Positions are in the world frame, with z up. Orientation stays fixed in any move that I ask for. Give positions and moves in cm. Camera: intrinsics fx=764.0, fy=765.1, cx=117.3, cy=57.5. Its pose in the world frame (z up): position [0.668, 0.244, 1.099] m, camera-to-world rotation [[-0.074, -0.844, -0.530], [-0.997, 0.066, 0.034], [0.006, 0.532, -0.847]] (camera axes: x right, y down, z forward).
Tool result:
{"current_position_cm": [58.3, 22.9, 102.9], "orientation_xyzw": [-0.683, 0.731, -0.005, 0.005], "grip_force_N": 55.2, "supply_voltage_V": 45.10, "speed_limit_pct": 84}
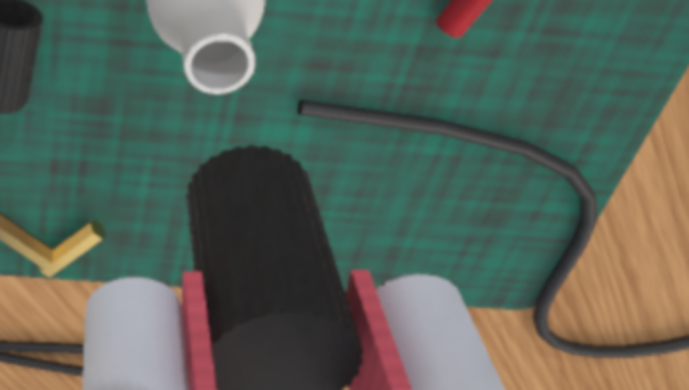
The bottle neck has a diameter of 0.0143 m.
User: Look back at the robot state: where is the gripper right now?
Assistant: [58.3, 22.9, 102.9]
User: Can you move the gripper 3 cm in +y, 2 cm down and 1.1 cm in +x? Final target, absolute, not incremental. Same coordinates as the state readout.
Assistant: [59.4, 25.9, 100.9]
